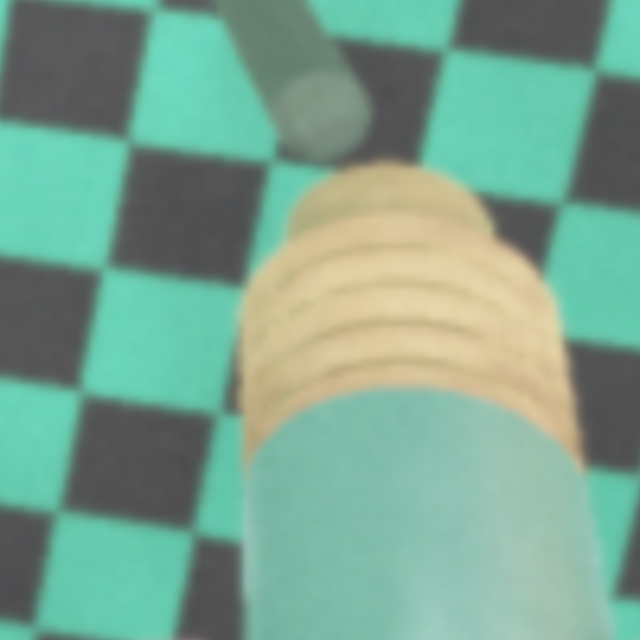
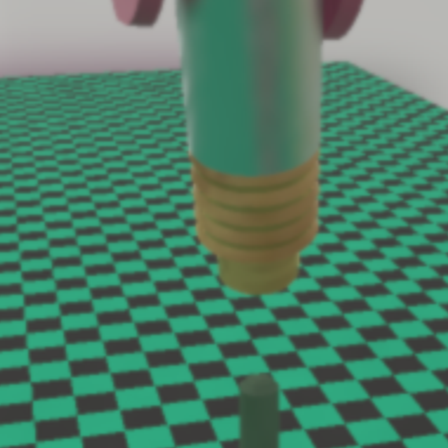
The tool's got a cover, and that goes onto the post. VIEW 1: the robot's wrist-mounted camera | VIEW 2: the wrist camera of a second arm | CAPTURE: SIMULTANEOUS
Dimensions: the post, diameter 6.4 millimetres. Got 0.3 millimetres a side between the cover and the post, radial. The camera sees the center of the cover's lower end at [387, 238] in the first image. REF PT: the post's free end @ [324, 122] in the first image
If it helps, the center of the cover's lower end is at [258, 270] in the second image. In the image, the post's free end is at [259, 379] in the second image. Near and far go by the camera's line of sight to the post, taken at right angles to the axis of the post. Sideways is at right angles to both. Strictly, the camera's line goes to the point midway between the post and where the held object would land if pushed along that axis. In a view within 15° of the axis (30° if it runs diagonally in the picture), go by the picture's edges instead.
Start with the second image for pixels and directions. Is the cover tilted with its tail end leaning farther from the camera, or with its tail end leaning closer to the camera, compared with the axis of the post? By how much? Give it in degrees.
closer, 18°

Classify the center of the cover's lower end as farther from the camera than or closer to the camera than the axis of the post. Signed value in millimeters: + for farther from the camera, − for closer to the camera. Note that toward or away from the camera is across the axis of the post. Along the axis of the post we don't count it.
-0.1

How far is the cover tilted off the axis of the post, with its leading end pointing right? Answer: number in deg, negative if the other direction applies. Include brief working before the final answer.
Leading end at [258, 270]
30 mm back along its center line: [252, 82]
If it were straight, that would be at [257, 59]
The difference has a component of 5.2 px left
At about 7.74 px/mm, that's 5.2 / 7.74 = 0.7 mm
Its tail end leans asin(0.7 / 30) = 1° that way, so its leading end points right
Answer: 1
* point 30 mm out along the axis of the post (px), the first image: [435, 326]
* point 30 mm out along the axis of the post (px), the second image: [257, 193]
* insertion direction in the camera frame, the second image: [0.00, 0.88, 0.47]
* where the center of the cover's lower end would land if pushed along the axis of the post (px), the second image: [259, 379]
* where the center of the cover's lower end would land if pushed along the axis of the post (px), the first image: [325, 123]

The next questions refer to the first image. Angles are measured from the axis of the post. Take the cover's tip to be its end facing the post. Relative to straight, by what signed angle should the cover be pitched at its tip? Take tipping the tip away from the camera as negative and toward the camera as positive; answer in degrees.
-10°

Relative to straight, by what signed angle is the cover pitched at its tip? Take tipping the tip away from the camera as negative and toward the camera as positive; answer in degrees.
+10°
